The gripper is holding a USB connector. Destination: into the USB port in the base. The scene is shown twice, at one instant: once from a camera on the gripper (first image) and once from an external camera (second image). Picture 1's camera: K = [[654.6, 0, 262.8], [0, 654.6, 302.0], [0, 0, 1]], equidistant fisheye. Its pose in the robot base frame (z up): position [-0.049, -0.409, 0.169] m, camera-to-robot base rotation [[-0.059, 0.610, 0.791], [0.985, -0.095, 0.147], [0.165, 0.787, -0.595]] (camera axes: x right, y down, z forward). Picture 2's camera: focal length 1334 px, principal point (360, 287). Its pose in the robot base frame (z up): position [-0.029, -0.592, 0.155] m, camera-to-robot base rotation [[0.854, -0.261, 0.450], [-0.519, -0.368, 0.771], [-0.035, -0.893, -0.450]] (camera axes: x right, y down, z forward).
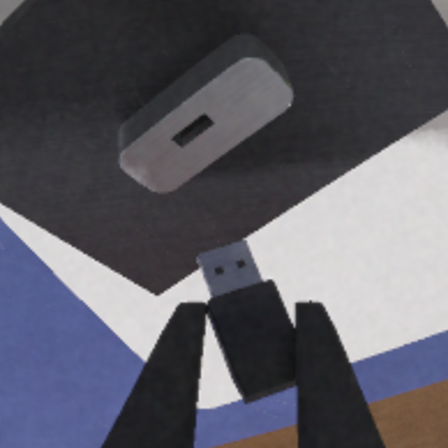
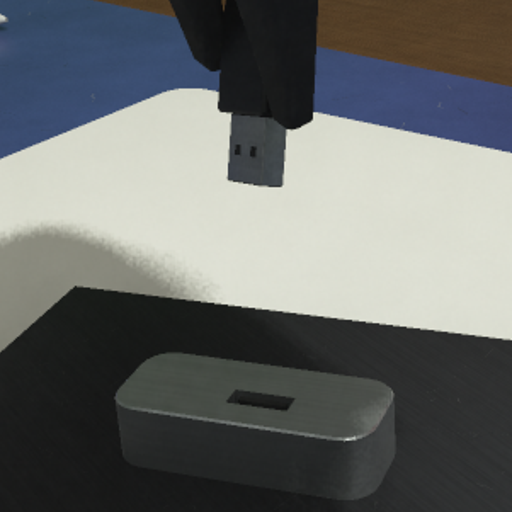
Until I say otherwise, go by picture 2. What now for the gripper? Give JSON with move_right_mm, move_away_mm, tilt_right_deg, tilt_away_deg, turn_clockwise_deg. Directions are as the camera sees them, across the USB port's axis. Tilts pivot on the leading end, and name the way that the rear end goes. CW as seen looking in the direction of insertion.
{"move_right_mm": -2.0, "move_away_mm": -4.1, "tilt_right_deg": -8, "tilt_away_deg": -19, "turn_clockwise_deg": -37}
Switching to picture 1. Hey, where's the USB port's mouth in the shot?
(192, 130)
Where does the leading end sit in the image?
(221, 250)
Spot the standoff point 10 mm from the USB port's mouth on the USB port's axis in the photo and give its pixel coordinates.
(196, 153)
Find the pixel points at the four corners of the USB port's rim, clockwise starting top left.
(170, 138), (204, 113), (215, 123), (182, 147)
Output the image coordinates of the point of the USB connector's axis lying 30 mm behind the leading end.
(268, 367)
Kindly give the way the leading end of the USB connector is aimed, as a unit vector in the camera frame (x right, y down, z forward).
[-0.36, -0.88, 0.32]
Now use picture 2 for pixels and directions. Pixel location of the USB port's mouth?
(260, 400)
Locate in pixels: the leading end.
(254, 183)
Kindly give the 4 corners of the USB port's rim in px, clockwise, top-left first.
(235, 389), (295, 398), (286, 411), (225, 402)
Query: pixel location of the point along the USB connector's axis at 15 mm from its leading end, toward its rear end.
(260, 97)
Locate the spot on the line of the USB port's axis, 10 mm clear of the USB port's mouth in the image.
(256, 353)
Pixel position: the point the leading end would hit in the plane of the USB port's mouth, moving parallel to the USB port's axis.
(270, 388)
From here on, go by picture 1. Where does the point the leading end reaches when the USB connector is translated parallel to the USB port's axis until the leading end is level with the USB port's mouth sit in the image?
(203, 140)
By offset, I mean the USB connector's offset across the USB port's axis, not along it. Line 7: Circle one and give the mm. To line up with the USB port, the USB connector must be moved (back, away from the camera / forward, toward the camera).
Forward, toward the camera, 3.8 mm
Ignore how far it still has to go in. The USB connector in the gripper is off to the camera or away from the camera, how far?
Away from the camera, 3.8 mm.
